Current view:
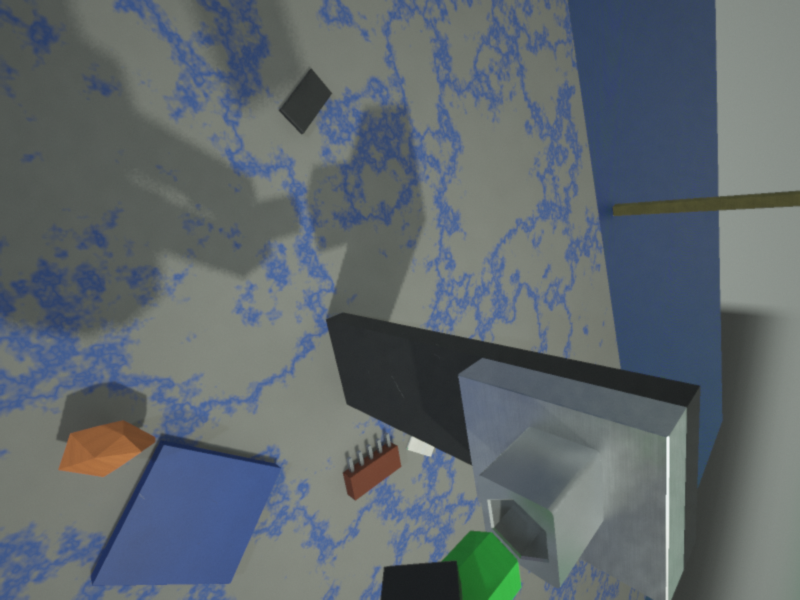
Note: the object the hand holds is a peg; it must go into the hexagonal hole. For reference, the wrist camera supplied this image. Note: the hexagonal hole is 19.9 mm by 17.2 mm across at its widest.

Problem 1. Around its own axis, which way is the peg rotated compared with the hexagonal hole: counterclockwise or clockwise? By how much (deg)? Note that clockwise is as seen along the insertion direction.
0.0 degrees
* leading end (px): (496, 555)
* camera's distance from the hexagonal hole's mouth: 13.5 cm
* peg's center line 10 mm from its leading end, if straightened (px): (472, 584)
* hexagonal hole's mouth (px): (516, 529)
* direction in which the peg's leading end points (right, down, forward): [0.72, -0.32, 0.61]
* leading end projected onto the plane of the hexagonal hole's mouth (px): (517, 529)
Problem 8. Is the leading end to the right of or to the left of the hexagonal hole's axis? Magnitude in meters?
0.0002 m right
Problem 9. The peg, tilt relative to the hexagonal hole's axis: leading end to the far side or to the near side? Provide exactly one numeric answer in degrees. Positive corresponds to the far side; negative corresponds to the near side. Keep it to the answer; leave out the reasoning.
-0.3
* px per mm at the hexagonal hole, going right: 4.2
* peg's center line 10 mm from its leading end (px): (472, 584)
